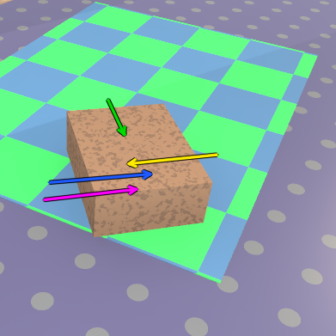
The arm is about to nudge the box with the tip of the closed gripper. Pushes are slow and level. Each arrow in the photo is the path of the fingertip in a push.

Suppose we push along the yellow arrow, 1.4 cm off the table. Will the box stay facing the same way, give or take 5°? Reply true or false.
true
